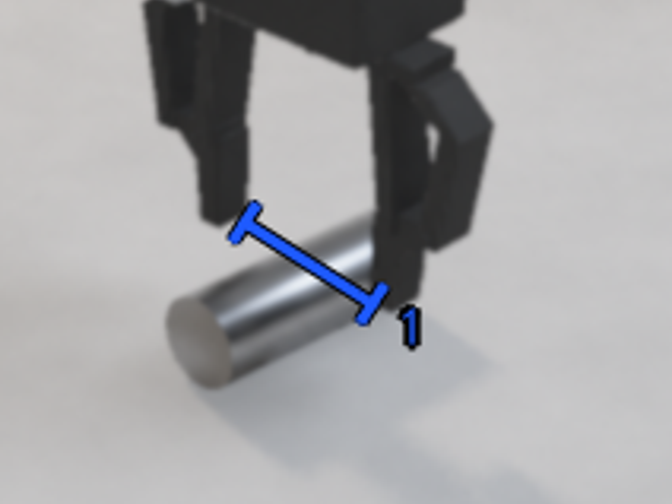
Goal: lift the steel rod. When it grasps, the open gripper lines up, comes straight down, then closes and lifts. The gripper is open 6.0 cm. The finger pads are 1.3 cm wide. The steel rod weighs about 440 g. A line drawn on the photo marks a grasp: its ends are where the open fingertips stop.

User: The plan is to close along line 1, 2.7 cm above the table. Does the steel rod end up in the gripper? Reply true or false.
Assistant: false
